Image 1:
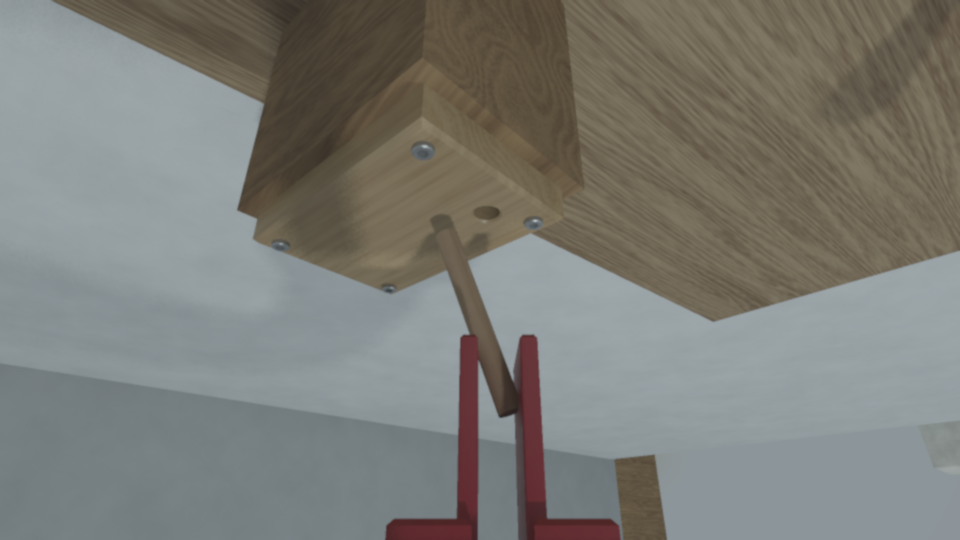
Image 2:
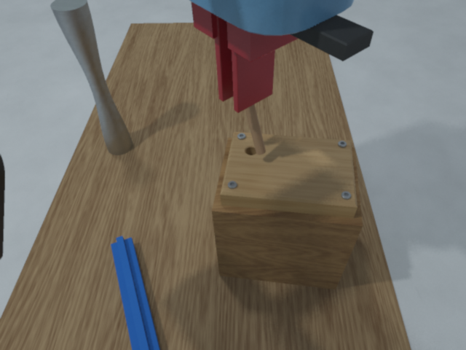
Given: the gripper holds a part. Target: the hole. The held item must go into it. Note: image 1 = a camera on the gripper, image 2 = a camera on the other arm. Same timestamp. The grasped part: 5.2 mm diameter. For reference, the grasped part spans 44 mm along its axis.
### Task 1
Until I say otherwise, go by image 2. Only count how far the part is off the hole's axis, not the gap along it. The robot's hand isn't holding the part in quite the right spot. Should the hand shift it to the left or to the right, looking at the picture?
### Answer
It should shift it to the left.

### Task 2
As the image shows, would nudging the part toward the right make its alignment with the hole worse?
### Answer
Yes

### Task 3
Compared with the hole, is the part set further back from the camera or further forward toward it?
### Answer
Further forward

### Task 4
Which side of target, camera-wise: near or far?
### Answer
Near.

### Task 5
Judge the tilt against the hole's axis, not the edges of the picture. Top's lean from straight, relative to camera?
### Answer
13° away from the camera.

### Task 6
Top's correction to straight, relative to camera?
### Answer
13° toward the camera.

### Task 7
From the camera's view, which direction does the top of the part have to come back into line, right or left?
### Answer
Right

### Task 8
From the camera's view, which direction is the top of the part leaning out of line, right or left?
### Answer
Left

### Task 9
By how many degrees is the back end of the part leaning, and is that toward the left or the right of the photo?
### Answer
14°, toward the left.
